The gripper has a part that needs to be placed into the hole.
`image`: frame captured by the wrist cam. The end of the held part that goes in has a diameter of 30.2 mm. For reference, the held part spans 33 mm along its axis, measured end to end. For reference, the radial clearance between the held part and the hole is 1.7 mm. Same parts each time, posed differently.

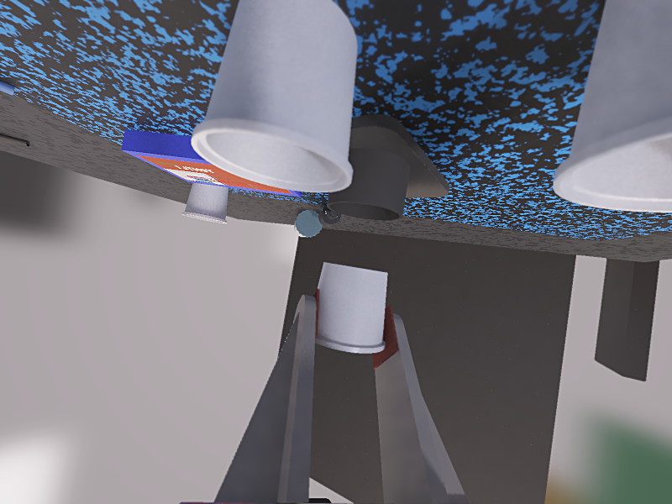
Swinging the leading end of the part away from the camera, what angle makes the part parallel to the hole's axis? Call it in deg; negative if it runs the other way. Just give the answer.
0
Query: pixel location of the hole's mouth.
(364, 212)
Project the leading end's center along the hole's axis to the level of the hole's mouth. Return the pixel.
(364, 212)

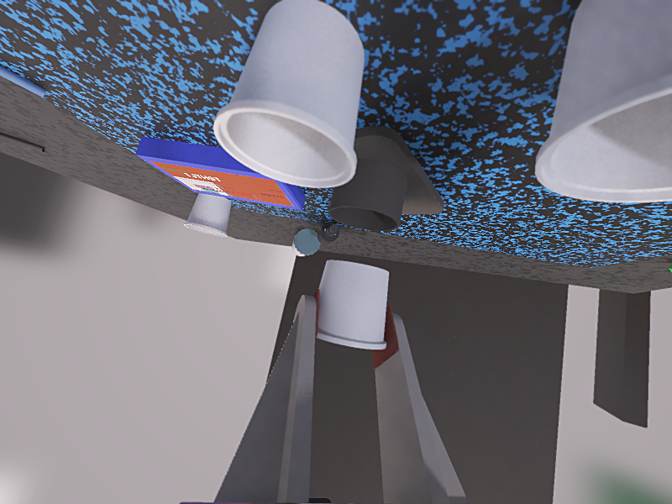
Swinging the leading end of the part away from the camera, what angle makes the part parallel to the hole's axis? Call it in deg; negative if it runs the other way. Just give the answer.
0
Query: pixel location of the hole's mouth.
(363, 220)
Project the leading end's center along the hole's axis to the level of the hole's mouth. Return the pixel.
(366, 219)

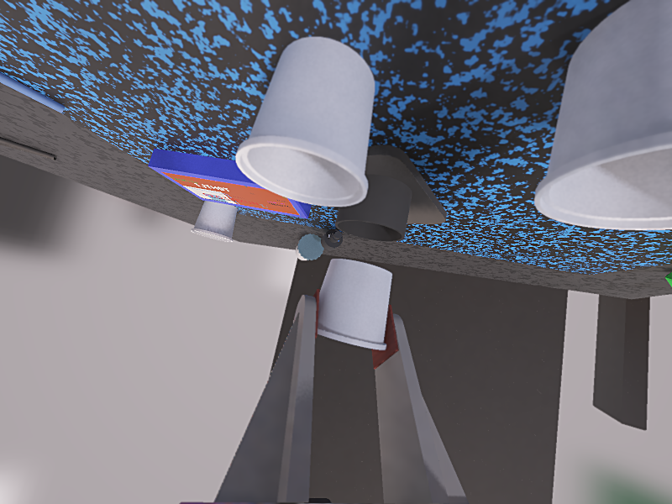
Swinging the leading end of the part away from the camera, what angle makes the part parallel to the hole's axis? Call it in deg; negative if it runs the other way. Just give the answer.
-3
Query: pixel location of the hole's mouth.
(369, 231)
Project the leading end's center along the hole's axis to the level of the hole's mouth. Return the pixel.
(369, 228)

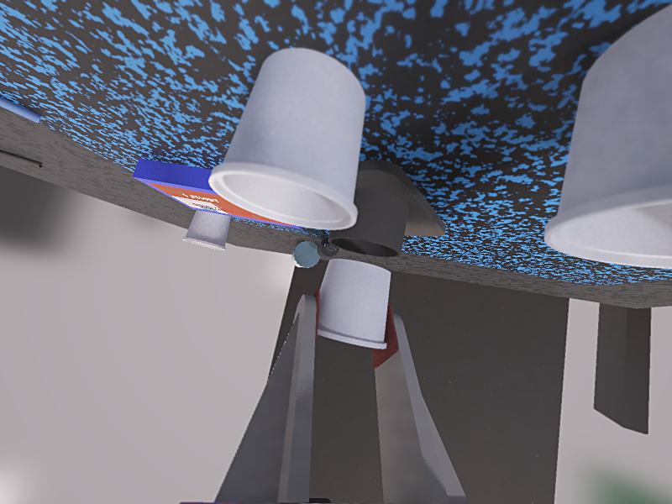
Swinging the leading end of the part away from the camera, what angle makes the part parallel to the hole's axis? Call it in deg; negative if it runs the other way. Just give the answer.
-3
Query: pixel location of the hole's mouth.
(363, 248)
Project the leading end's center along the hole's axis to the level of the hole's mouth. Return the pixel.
(363, 248)

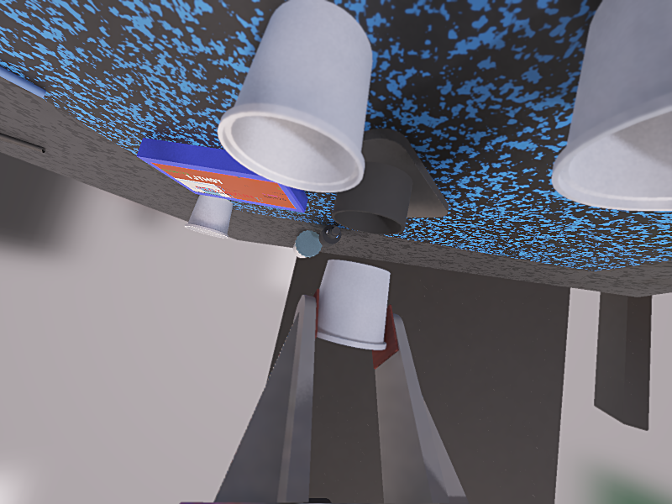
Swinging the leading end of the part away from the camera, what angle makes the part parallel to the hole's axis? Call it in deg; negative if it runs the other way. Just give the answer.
0
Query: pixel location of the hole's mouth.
(367, 223)
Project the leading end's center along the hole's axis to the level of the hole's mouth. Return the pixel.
(367, 223)

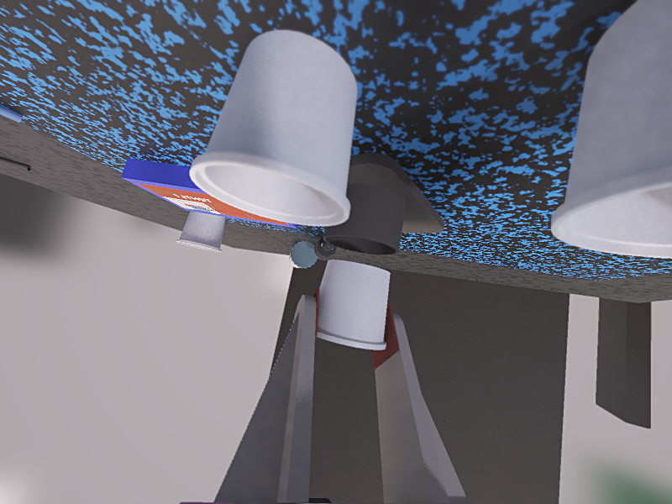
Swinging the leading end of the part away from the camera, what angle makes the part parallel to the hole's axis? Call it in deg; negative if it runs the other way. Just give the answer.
0
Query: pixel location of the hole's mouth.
(360, 246)
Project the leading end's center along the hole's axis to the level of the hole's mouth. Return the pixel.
(362, 247)

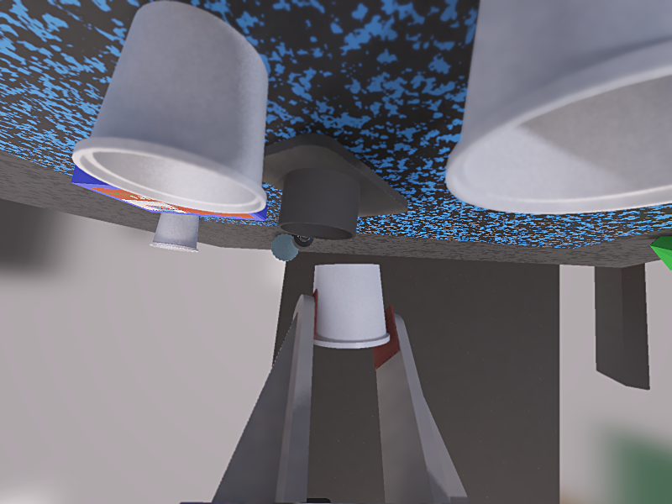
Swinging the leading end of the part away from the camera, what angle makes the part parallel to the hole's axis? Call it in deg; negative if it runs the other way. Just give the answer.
2
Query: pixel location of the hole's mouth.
(317, 232)
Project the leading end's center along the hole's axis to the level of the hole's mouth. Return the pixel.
(349, 237)

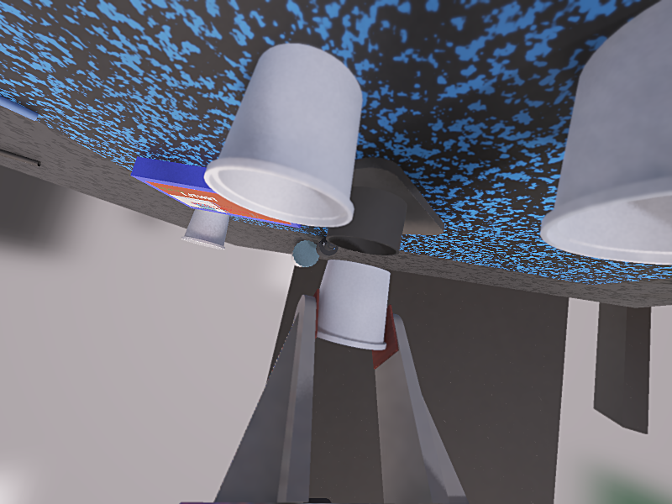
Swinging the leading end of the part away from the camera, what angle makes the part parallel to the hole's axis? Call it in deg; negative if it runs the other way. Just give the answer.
0
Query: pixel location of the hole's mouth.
(361, 246)
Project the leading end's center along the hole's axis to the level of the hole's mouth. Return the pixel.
(363, 246)
